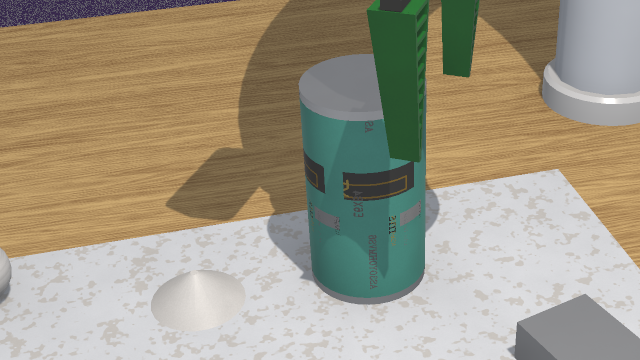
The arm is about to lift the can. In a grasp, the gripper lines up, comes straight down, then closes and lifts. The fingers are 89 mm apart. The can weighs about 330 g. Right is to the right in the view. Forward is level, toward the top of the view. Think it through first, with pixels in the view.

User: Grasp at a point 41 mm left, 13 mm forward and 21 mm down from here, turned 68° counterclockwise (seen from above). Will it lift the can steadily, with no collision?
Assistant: Open fingertips: [293, 114] and [417, 167]
Their height above the table: 89 mm
Way in: clear.
The fingers overlap it by 33 mm from their tips.
Width at the pads: 65 mm
Once gripped, the pads press on it head-on.
Weight: about 330 g
Center of mass: [365, 180], 6 mm horizontally from the middle of where it's gripped
The pads can hold that.
Answer: Yes.
